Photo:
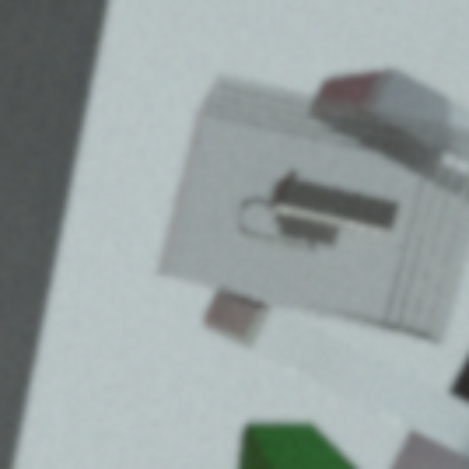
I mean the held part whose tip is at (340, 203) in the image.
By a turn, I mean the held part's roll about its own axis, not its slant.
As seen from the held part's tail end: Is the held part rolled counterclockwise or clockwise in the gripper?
clockwise

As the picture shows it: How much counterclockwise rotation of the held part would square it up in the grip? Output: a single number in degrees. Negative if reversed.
-12.4

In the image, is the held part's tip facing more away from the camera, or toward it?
toward

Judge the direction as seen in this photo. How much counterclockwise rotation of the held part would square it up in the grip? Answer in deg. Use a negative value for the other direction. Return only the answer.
-12.4

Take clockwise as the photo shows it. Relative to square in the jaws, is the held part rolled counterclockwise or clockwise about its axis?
counterclockwise
